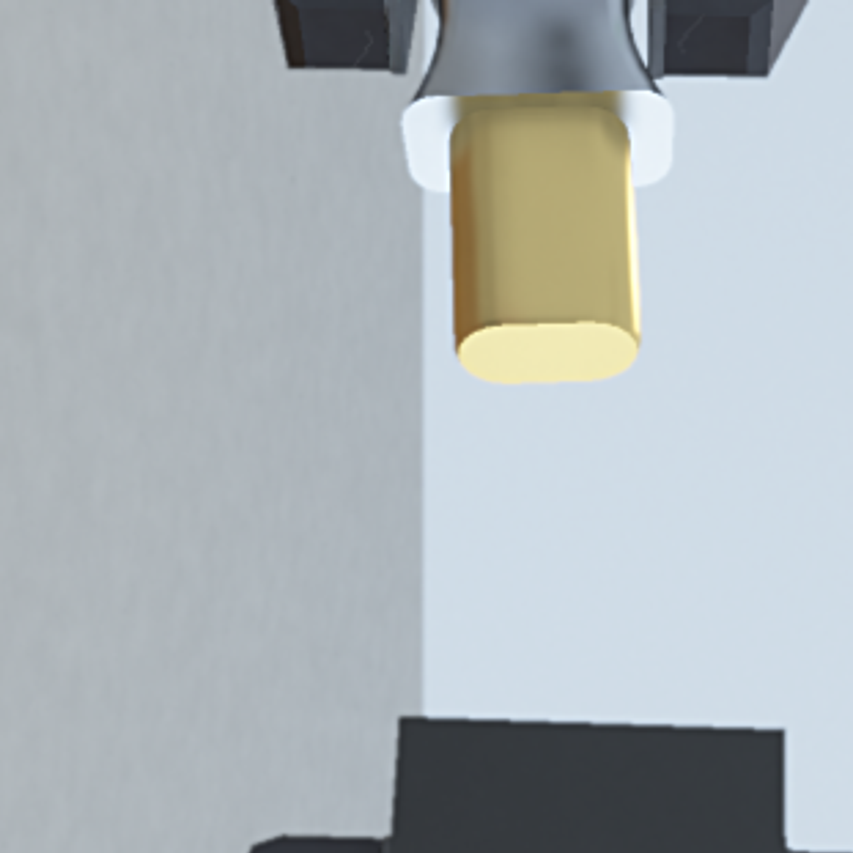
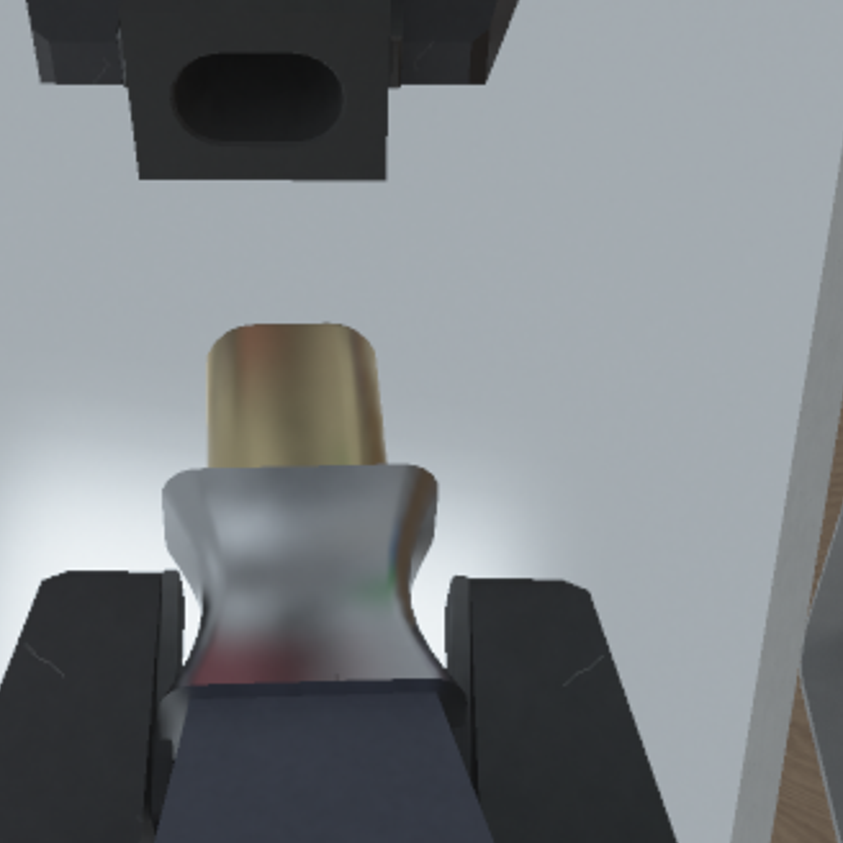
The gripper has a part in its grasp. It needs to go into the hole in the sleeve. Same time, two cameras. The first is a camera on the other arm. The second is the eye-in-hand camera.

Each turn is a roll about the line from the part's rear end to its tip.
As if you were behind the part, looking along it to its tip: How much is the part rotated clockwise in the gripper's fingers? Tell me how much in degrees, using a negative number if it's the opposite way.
0
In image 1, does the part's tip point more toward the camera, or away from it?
Toward
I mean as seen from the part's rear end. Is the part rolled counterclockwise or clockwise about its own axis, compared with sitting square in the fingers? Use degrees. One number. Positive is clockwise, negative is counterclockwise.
0
